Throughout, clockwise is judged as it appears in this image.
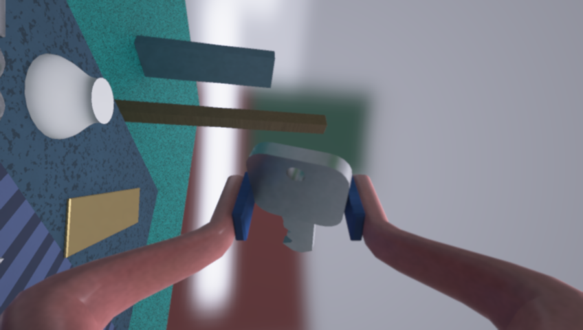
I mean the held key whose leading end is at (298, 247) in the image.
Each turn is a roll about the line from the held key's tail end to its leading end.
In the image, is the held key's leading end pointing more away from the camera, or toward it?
Away
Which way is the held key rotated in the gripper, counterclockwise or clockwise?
Clockwise
